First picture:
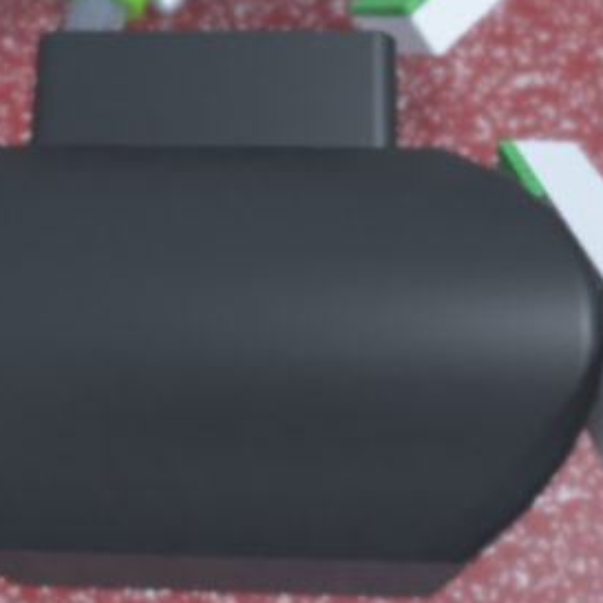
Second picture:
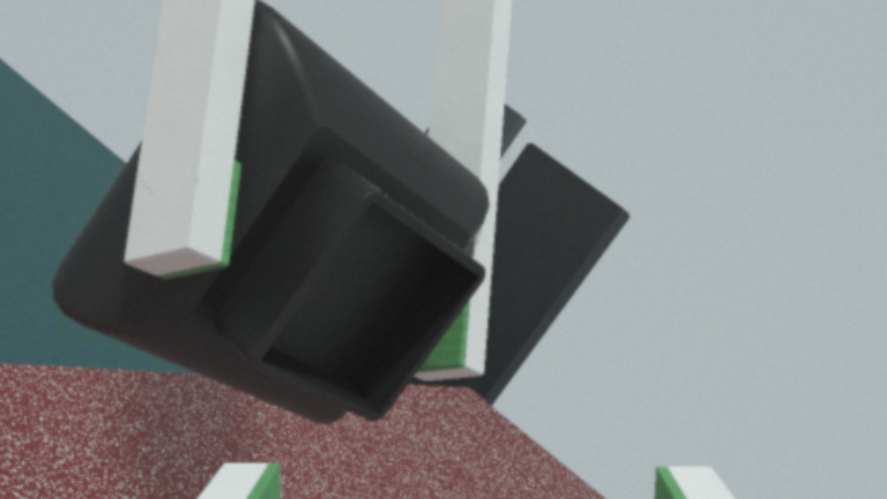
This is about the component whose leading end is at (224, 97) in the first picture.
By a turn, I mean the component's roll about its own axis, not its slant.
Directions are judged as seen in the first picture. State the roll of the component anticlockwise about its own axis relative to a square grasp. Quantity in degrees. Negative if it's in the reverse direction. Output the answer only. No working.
+4
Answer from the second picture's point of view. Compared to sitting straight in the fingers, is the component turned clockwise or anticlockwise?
clockwise
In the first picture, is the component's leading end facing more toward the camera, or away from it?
away
